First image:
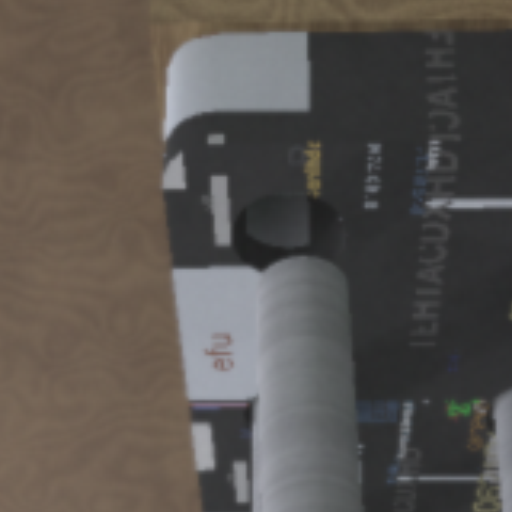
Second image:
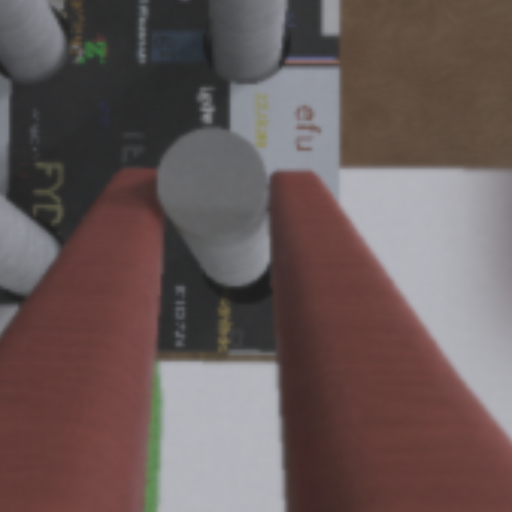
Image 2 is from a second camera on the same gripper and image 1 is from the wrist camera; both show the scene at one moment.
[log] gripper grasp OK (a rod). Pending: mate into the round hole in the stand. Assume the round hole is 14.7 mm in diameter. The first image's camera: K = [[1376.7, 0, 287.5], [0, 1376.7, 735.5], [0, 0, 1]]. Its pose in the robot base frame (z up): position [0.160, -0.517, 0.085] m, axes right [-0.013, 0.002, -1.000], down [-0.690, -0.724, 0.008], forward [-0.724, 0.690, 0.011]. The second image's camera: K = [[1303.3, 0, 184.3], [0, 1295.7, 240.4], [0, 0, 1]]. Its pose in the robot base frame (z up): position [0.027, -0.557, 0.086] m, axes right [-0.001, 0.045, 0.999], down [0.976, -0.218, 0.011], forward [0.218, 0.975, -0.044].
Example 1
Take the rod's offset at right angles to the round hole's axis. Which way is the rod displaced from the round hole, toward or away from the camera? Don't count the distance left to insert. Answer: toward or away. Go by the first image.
away
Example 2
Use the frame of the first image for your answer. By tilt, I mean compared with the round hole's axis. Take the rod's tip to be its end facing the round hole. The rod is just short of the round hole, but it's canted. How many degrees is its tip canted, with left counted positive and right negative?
+2°
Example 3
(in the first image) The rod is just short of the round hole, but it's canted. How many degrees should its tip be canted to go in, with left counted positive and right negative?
-2°
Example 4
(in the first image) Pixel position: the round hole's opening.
(288, 236)
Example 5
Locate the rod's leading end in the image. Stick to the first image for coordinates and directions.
(301, 290)
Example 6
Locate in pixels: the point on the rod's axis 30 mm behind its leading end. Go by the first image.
(311, 489)
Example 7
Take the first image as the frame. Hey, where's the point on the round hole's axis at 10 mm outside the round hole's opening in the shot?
(289, 297)
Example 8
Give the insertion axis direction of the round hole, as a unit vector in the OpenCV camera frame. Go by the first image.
[0.00, -0.91, 0.42]
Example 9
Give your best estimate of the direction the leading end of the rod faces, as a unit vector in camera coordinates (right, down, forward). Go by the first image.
[-0.03, -0.91, 0.42]
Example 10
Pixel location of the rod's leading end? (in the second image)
(234, 249)
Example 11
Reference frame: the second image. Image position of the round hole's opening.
(244, 259)
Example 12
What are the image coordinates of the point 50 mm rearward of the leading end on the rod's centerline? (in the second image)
(219, 205)
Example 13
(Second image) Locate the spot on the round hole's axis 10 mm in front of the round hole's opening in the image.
(244, 253)
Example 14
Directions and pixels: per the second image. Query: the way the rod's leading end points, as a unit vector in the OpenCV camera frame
[0.07, 0.11, 0.99]
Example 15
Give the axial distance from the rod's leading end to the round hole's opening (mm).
8.1 mm
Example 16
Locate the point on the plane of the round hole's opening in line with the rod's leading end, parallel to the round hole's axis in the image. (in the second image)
(234, 254)
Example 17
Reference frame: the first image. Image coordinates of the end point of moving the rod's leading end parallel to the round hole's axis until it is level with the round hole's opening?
(301, 241)
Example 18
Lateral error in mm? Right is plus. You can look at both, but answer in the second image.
-1.6 mm
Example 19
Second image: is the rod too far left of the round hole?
yes
